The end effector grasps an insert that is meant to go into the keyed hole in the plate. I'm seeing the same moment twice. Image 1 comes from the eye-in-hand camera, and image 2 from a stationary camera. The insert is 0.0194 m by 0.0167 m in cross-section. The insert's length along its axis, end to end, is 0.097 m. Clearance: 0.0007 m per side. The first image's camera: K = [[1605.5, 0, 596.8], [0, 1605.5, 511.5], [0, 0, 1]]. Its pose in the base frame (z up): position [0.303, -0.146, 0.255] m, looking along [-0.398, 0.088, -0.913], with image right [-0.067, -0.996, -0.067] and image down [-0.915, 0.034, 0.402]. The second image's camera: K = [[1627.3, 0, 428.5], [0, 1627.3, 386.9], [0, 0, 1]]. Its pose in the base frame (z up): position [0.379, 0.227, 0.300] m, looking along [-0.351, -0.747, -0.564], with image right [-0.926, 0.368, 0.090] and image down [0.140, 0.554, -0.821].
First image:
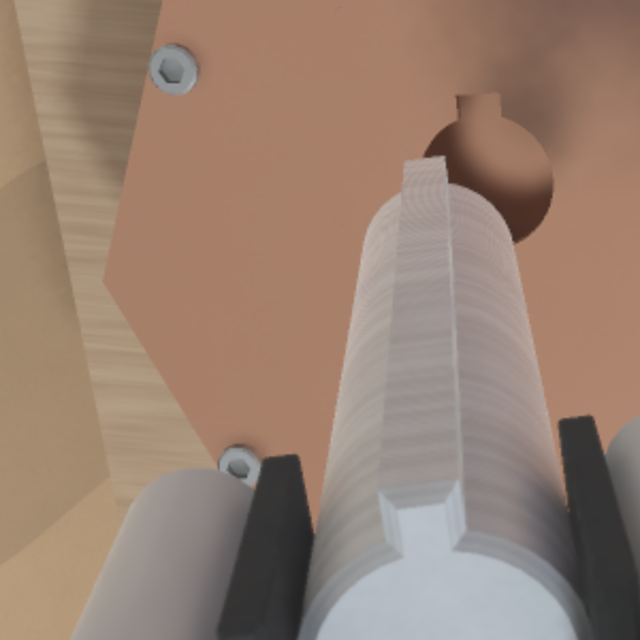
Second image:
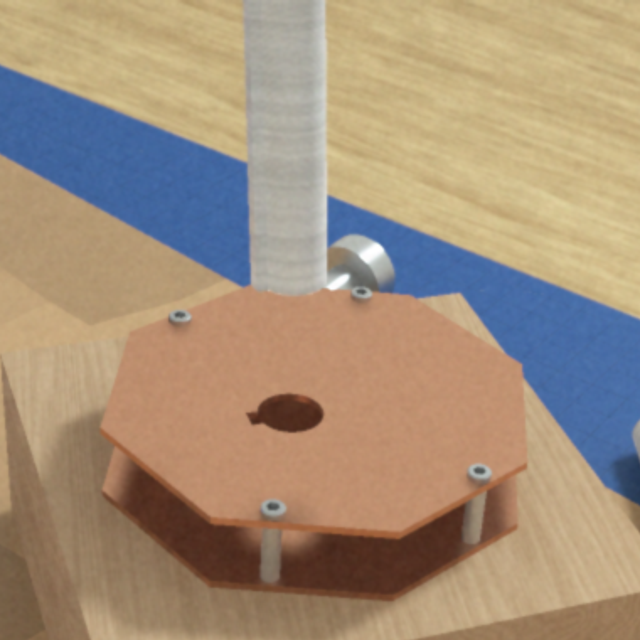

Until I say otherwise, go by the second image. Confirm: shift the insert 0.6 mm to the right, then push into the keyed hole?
No. Tilt the insert's back end 4° to the right and 9° nearer to the camera, pivoting on its tip. Roll it 2° clockwise, as seen from its back end. Then make that move, and push it straight in.
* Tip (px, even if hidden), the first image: (438, 256)
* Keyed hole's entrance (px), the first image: (486, 183)
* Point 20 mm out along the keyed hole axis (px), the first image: (464, 218)
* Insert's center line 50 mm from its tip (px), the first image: (441, 399)
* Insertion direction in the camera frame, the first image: [0.07, -0.40, 0.91]
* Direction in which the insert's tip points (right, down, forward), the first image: [-0.10, -0.38, 0.92]
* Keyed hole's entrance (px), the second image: (290, 412)
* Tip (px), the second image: (294, 285)
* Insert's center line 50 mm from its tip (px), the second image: (291, 95)
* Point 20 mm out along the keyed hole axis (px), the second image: (293, 351)
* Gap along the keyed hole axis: 40.5 mm
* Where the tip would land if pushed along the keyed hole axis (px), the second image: (288, 412)
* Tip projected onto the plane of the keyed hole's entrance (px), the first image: (486, 178)
